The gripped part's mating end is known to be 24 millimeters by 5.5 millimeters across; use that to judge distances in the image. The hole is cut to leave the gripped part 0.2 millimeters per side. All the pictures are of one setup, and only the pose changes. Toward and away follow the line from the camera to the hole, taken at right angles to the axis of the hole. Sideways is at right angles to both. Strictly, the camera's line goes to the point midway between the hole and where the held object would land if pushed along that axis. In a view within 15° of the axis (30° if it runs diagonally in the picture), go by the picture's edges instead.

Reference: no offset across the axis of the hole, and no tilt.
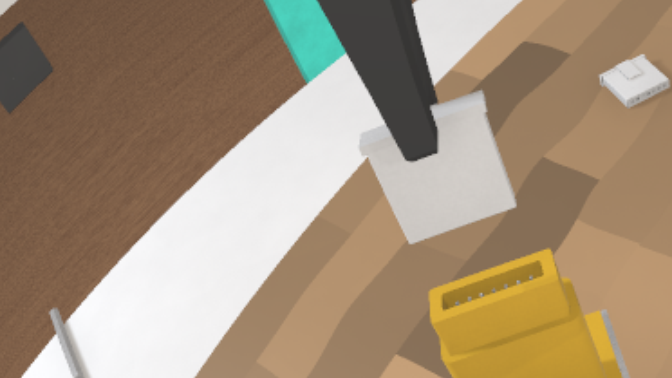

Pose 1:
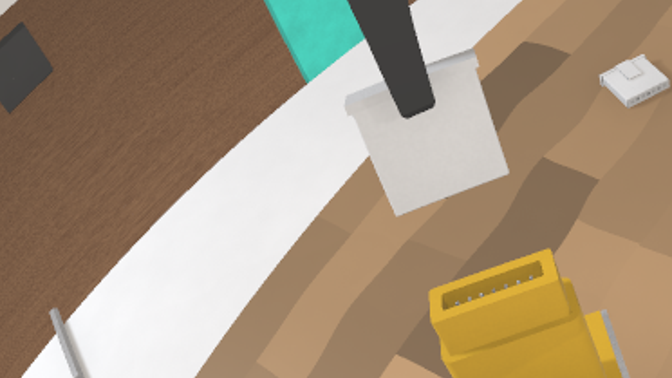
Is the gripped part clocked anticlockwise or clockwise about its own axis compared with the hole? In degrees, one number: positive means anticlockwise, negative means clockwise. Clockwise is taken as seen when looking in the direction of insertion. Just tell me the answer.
4
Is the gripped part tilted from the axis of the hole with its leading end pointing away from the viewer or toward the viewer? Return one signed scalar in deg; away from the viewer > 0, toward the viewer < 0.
-4
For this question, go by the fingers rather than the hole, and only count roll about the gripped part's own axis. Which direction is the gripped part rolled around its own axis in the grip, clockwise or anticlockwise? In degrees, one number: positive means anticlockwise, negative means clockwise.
-6
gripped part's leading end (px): (451, 189)
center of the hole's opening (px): (491, 285)
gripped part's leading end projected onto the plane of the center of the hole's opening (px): (497, 293)
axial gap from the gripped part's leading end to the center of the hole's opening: 29 mm

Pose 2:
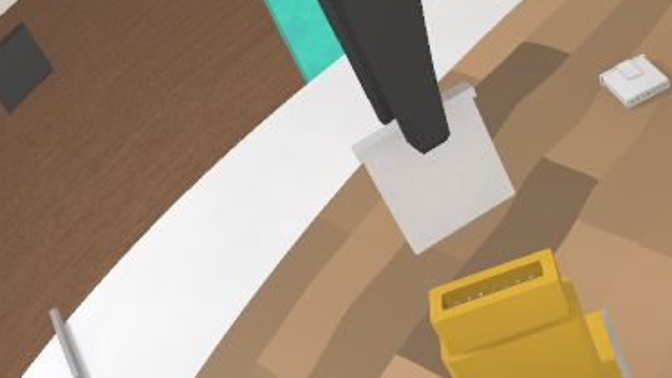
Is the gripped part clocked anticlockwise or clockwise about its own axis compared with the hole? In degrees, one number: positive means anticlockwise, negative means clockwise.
18
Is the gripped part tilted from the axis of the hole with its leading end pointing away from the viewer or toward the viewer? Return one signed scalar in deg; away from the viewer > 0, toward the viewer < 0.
-6
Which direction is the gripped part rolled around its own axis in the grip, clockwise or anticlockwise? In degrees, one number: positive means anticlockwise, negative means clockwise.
-8
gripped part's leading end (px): (463, 220)
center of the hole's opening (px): (491, 285)
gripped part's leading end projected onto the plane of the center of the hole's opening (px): (494, 291)
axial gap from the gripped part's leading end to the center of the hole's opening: 20 mm

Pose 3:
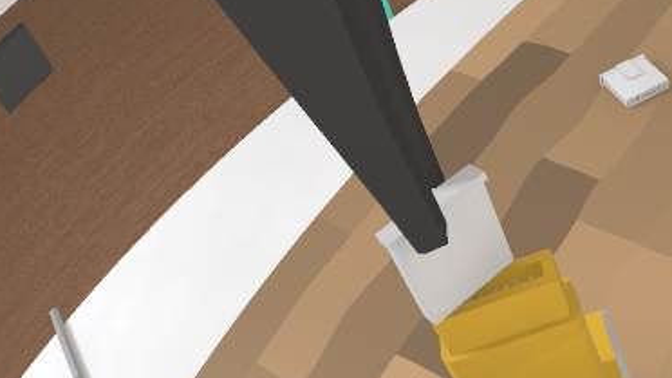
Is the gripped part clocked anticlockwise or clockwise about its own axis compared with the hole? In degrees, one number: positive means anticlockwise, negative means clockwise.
32
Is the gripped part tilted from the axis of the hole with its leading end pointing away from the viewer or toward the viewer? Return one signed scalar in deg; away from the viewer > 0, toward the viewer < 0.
2
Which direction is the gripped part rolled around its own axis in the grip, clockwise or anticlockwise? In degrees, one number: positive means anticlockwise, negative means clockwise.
32
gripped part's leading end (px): (469, 287)
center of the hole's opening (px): (491, 285)
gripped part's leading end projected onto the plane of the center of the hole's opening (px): (470, 288)
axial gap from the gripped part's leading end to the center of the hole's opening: 0 mm

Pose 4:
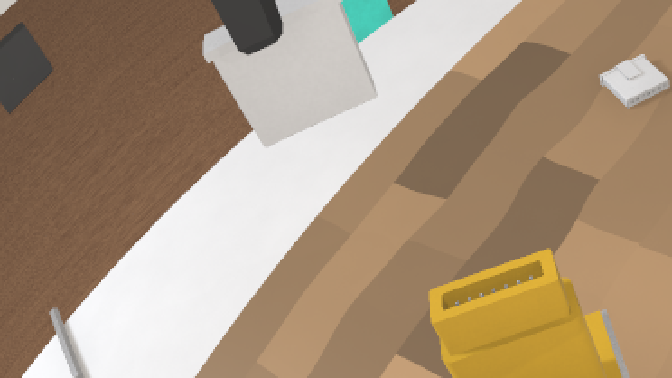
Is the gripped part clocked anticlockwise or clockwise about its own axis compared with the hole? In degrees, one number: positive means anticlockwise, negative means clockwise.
8
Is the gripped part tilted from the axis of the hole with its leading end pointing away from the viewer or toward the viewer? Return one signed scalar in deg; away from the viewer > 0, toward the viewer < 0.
18
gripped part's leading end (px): (318, 114)
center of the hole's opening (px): (491, 285)
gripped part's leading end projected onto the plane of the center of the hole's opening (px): (416, 307)
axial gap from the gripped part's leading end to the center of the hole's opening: 52 mm

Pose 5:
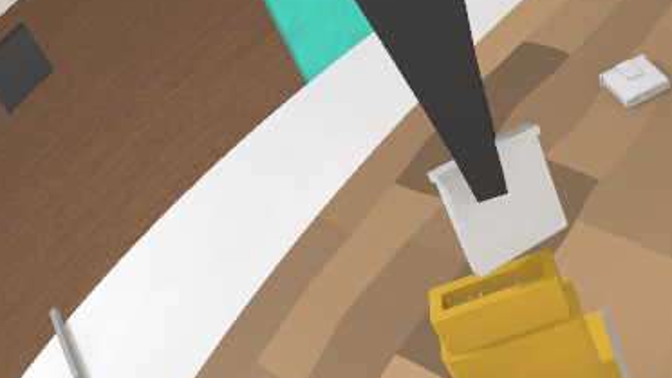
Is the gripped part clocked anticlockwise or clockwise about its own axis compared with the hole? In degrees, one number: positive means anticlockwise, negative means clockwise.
28
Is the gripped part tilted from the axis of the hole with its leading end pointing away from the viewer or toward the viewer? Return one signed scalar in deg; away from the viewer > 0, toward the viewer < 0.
-14
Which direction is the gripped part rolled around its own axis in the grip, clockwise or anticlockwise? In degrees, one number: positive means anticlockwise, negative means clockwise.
28
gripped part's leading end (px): (521, 248)
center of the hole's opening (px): (491, 285)
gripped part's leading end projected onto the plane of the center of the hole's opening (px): (525, 260)
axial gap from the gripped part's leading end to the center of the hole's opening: 3 mm
